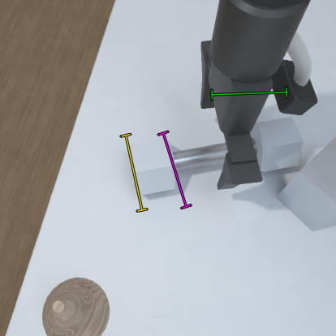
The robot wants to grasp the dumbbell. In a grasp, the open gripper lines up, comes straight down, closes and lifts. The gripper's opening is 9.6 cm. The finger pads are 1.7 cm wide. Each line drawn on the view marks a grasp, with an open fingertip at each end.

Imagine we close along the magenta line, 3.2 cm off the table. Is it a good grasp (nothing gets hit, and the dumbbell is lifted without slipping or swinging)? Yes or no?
No
